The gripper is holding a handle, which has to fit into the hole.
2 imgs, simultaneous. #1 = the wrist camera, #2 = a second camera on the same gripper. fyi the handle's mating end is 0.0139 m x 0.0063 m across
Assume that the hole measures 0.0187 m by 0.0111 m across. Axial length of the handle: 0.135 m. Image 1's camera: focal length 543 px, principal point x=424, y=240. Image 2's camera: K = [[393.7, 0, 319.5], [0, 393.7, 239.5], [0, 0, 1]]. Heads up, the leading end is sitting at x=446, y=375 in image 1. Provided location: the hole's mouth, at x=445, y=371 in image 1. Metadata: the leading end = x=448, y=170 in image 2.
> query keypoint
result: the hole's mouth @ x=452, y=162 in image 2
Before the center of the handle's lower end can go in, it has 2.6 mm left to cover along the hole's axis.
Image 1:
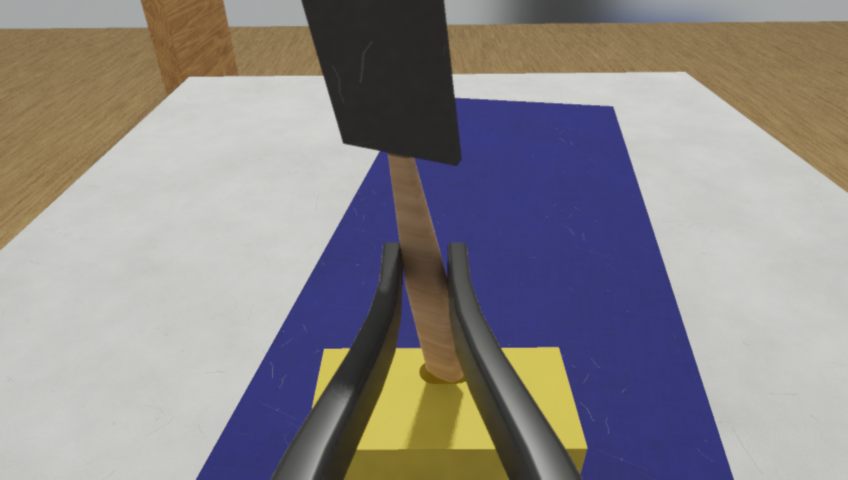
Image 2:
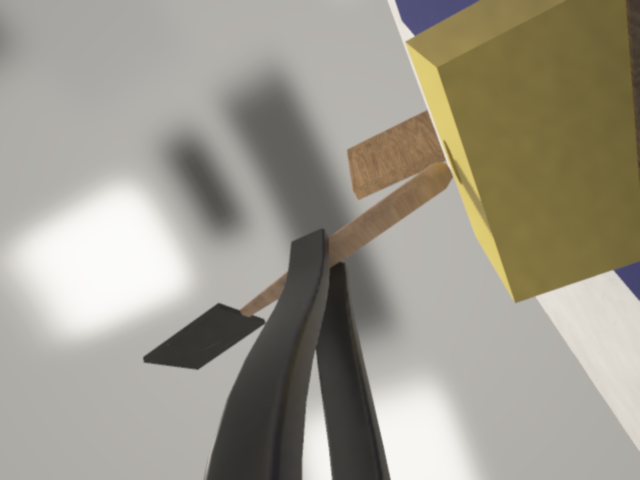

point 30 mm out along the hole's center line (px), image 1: x=446, y=308
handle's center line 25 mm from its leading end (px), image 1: x=437, y=333
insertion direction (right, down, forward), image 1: [0.01, 0.83, 0.56]
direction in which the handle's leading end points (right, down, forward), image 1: [0.14, 0.71, 0.69]
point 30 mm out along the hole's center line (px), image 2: x=376, y=196
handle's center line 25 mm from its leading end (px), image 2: x=390, y=210
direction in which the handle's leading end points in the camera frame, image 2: [0.80, -0.57, -0.18]
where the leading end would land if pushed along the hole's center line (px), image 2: x=455, y=166
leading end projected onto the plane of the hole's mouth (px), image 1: x=445, y=380
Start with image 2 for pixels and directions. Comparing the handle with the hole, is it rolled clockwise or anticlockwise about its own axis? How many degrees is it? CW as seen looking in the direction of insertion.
28 degrees clockwise
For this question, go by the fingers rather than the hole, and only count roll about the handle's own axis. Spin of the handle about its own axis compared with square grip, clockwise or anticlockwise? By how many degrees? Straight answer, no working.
27 degrees clockwise
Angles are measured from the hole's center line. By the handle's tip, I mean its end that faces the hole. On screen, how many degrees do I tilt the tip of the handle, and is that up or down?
12°, down
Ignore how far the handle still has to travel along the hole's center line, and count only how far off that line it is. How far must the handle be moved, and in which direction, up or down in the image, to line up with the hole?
2 mm up
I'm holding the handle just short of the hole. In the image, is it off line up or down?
down
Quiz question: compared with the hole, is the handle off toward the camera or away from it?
Toward it
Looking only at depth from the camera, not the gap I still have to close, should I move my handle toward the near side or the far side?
Toward the far side.
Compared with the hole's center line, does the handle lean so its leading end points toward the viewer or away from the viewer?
away
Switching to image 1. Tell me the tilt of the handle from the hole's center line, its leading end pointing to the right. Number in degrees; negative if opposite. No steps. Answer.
7
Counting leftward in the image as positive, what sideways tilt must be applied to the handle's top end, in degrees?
-7°
